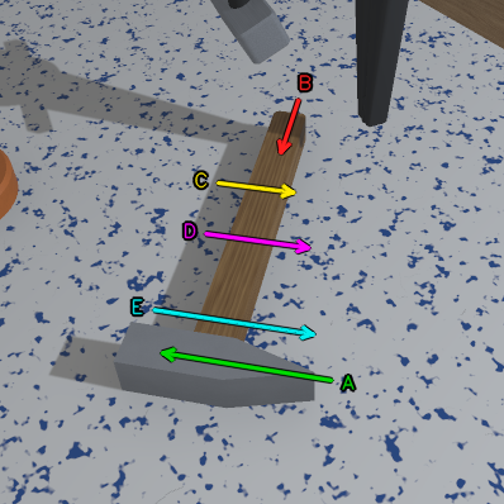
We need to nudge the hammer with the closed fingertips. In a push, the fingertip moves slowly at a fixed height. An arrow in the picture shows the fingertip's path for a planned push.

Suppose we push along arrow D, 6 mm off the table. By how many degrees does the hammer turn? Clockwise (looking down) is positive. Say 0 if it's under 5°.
30
